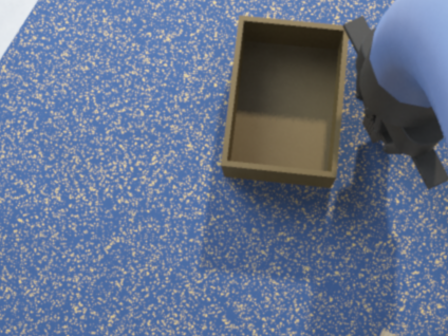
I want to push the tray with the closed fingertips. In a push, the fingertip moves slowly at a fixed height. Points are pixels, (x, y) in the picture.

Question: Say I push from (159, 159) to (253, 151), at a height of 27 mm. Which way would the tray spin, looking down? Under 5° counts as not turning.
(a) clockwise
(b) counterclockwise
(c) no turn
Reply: b
